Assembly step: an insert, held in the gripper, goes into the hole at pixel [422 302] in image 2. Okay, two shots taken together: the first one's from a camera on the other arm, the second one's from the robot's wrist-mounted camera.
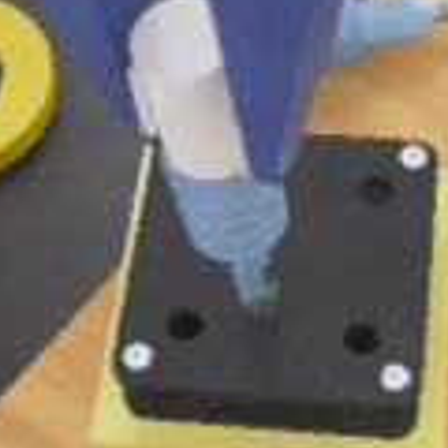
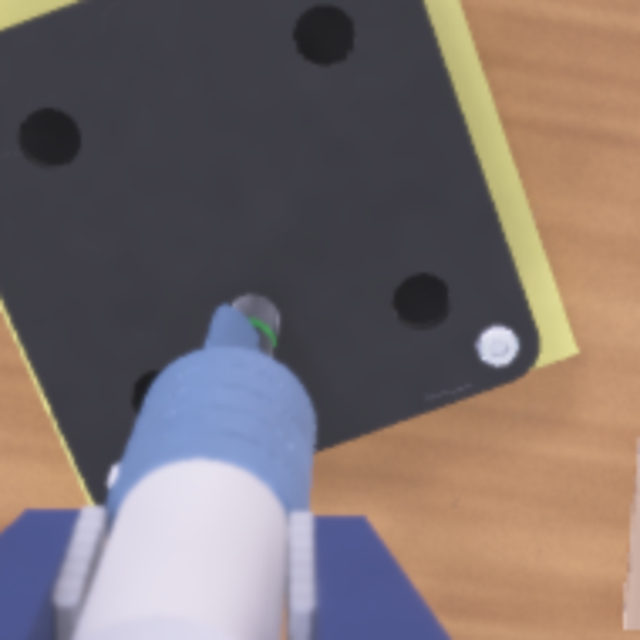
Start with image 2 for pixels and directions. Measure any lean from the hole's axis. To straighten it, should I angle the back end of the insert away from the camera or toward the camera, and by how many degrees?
Toward the camera, 3.8 degrees

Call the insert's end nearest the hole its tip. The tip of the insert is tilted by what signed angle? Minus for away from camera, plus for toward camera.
+3.8°

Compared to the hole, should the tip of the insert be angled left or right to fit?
Left.

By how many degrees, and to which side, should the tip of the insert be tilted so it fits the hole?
3.7° to the left
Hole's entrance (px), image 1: x=362, y=338
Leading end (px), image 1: x=262, y=304
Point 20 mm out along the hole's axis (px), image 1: x=364, y=281
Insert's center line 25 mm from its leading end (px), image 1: x=241, y=234
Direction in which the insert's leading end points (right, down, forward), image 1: [0.10, 0.34, 0.93]
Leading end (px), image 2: x=253, y=318
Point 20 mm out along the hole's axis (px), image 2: x=441, y=352
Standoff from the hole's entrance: 0.4 mm
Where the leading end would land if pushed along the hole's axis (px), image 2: x=253, y=317
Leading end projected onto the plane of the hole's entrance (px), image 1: x=262, y=305

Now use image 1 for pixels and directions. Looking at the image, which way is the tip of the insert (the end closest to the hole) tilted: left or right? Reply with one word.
right
